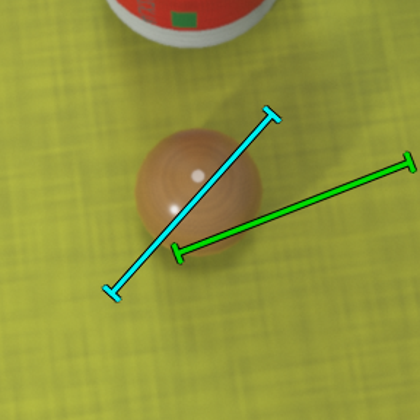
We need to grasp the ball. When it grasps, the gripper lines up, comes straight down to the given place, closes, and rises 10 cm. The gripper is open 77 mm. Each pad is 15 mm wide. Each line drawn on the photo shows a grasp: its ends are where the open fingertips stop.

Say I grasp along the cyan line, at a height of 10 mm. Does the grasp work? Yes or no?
Yes
